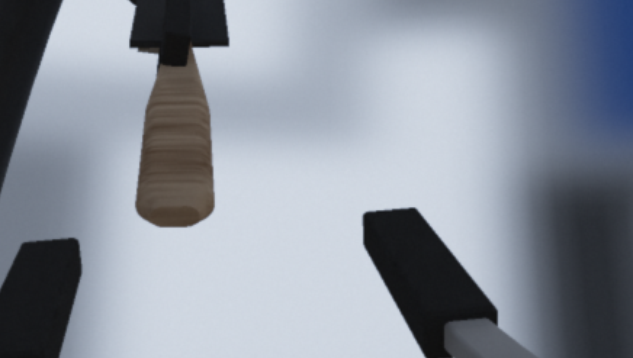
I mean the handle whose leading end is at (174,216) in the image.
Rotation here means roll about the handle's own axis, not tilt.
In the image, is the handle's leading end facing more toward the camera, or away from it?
Toward

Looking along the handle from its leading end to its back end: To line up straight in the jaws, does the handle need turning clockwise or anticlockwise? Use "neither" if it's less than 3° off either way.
Clockwise
